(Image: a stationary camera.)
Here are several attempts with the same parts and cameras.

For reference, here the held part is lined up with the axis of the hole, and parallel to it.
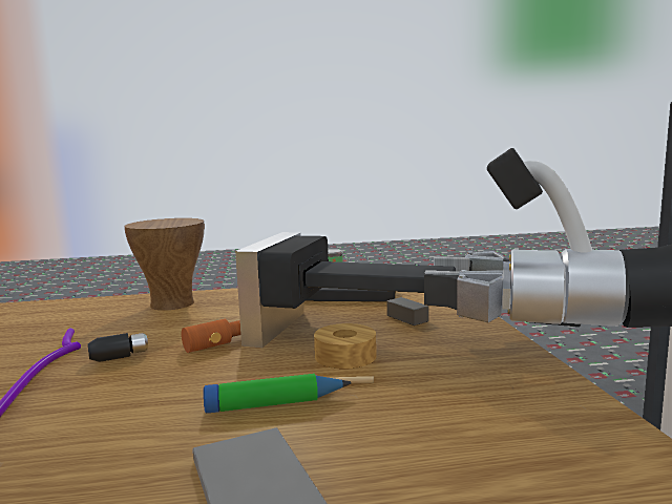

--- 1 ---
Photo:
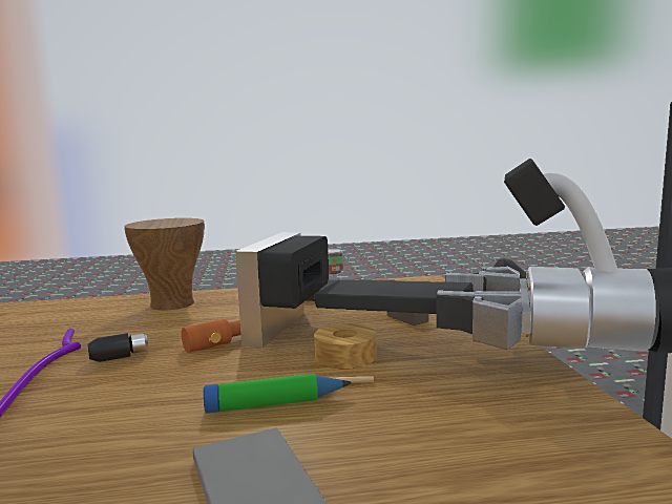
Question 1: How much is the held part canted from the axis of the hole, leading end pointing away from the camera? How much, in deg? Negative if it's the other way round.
+12

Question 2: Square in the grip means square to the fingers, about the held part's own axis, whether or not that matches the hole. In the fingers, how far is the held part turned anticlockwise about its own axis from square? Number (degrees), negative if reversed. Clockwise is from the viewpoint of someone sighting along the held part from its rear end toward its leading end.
+1

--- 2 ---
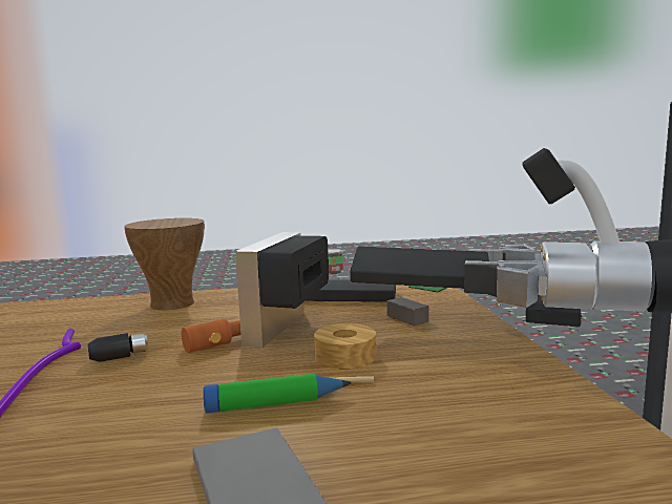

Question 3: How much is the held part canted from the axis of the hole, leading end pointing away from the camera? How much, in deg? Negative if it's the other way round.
-7

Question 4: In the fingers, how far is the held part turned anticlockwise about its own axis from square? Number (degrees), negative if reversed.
+19
